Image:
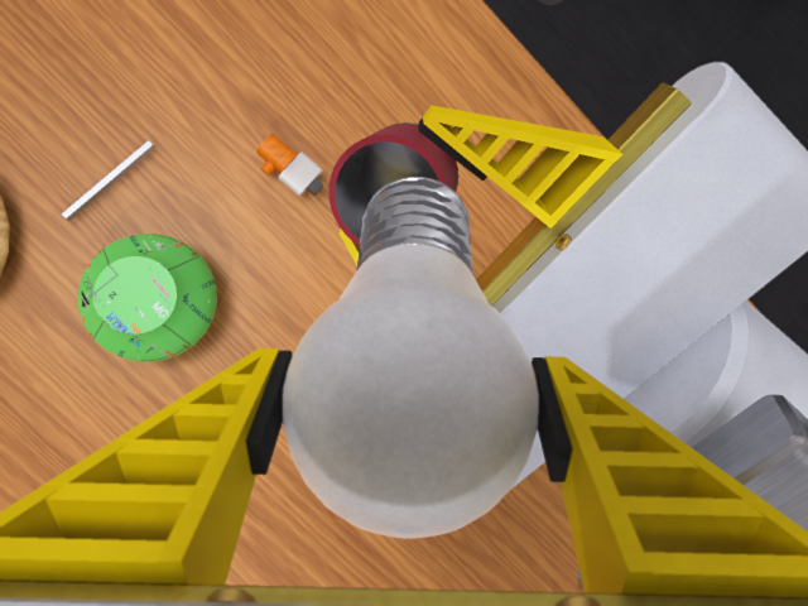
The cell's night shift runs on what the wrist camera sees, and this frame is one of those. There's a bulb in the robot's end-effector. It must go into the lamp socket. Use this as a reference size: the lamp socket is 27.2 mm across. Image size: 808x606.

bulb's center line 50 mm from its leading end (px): x=411, y=384
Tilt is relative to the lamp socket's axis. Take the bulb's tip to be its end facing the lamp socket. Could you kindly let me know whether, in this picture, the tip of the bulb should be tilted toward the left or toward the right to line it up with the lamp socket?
The tip should be tilted toward the right.
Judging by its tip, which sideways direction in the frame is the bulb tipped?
Left
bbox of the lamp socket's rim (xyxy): [335, 141, 441, 249]
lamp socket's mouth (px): x=387, y=197
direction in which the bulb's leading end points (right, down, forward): [0.01, -0.69, 0.72]
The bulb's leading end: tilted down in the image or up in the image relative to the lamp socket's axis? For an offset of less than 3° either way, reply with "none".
up
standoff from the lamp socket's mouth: 4.6 mm
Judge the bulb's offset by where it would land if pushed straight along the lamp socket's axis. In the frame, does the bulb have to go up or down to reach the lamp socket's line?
It has to go up in the frame.
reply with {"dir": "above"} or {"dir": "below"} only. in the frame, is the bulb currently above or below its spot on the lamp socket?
{"dir": "below"}
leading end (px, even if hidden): x=416, y=219
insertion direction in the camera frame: [0.15, -0.39, 0.91]
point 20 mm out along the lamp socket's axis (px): x=368, y=218
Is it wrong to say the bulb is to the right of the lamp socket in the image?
No
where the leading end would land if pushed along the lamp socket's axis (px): x=419, y=215
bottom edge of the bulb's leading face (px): x=416, y=257
